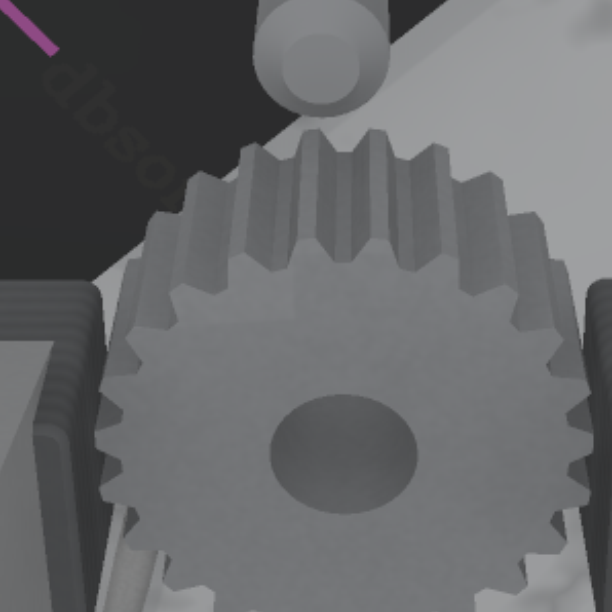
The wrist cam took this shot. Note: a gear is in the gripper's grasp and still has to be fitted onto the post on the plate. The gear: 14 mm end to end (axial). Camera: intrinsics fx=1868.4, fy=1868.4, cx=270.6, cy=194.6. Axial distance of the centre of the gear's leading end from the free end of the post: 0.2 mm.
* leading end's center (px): [345, 331]
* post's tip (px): [320, 69]
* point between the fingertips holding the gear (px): [343, 388]
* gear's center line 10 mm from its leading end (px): [344, 414]
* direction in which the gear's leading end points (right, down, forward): [0.04, -0.48, 0.87]
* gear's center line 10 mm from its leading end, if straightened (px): [344, 414]
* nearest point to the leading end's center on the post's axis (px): [320, 70]
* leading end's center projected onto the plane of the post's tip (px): [345, 330]
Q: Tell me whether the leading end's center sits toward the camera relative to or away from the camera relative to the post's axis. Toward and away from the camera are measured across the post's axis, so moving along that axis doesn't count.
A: away
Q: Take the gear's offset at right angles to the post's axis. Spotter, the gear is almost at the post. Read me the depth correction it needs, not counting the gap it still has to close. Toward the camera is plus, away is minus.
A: +20 mm
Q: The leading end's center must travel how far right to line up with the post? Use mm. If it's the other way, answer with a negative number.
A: -2
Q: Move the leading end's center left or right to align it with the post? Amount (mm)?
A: 2 mm left
